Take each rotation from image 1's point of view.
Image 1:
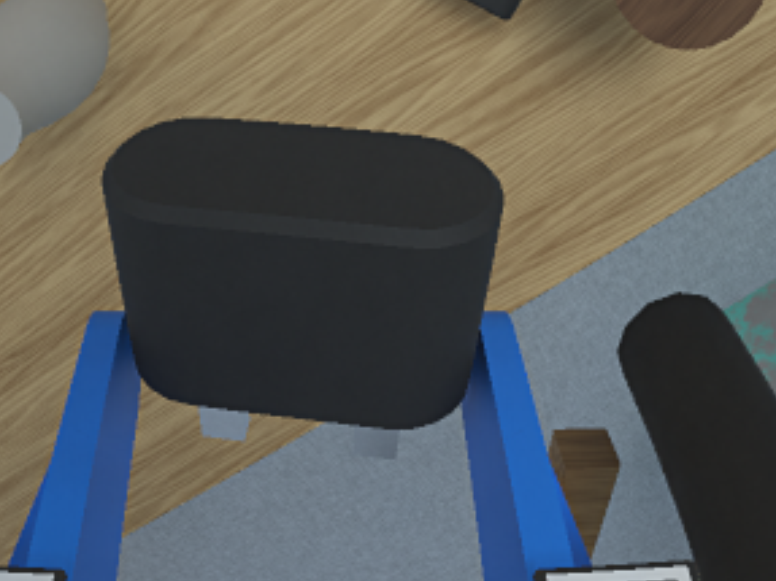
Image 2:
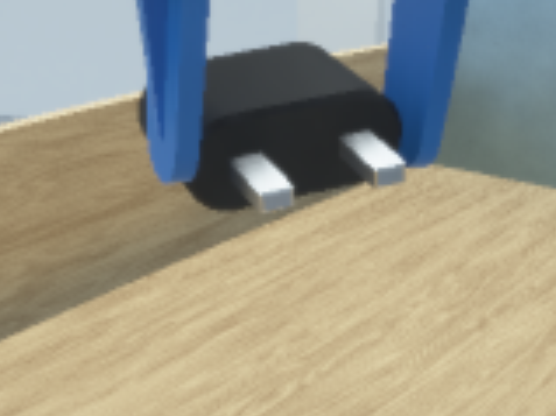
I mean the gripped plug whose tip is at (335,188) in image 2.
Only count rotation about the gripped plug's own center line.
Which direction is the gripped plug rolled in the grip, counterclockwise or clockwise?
clockwise
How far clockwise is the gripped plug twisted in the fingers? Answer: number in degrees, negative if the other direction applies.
9
